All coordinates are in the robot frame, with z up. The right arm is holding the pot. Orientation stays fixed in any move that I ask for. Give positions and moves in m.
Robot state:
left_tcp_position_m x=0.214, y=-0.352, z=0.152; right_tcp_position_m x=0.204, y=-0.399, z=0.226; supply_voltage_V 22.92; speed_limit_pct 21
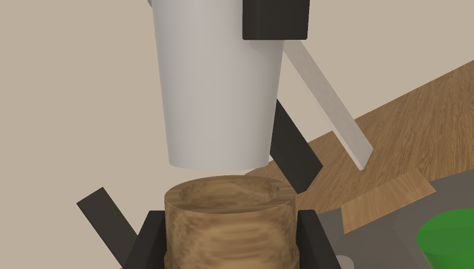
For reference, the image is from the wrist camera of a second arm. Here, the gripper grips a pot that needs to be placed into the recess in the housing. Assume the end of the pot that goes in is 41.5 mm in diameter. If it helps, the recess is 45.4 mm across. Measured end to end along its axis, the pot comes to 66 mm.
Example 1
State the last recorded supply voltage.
22.92 V
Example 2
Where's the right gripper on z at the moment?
0.226 m
